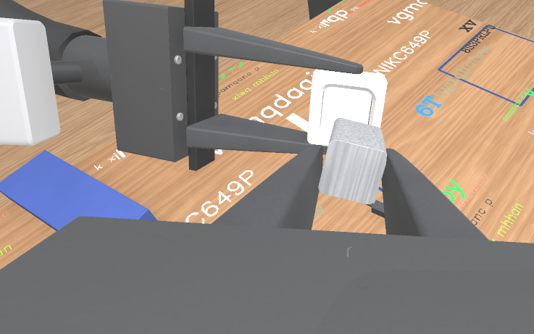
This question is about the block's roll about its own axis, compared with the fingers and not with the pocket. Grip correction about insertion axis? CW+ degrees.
-11°
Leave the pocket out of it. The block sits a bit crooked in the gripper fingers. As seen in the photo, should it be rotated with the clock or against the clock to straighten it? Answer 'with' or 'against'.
against
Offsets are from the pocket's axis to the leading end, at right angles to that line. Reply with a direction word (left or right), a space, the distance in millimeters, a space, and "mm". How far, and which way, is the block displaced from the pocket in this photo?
right 5.3 mm
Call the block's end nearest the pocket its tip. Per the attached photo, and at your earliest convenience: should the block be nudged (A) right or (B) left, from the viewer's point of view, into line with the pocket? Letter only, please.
B
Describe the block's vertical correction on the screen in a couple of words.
Move it up
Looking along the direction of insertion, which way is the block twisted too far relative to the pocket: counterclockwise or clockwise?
clockwise
